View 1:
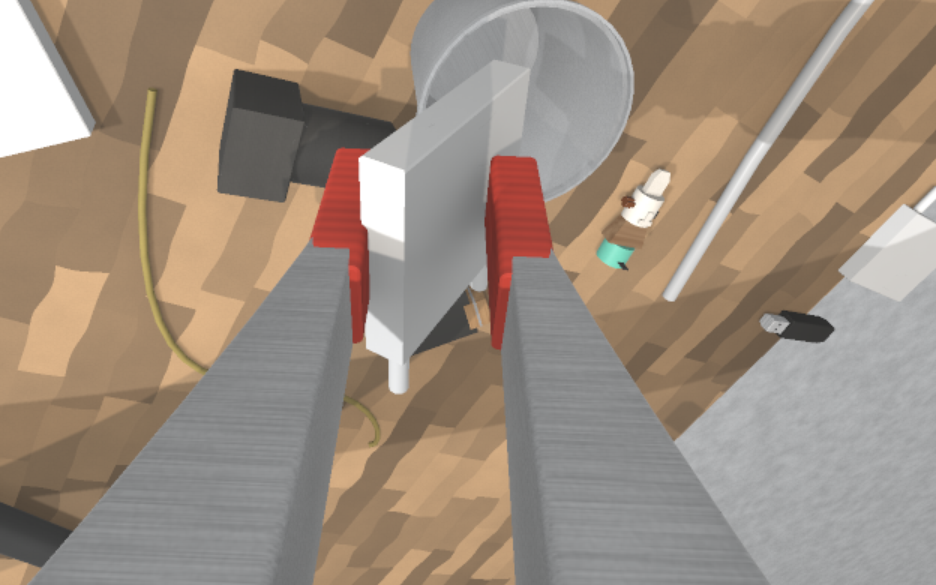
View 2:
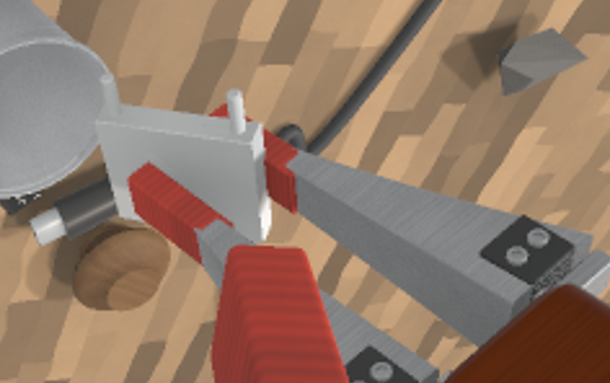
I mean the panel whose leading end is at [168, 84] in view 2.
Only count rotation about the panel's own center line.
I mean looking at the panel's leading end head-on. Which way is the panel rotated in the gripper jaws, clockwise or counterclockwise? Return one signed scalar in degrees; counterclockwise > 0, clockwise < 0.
28

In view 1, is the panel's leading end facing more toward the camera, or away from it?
away

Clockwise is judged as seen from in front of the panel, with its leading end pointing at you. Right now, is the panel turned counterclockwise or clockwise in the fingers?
counterclockwise
